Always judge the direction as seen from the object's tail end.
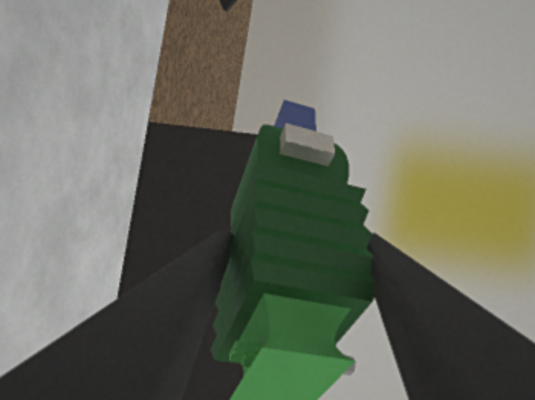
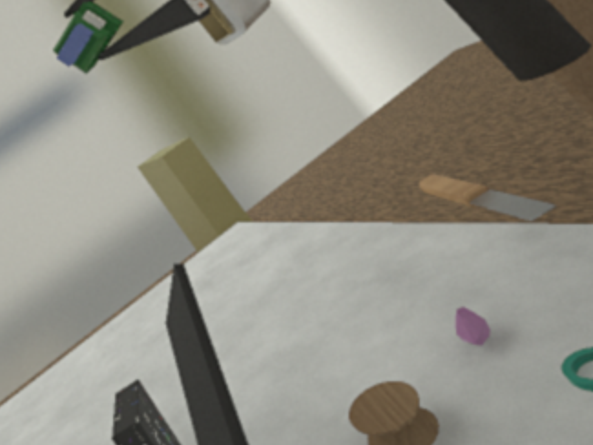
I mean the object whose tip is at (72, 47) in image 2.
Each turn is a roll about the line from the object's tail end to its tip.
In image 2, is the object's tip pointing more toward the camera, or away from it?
Toward
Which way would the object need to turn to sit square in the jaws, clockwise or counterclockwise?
Counterclockwise
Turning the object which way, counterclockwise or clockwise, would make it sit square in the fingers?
Counterclockwise
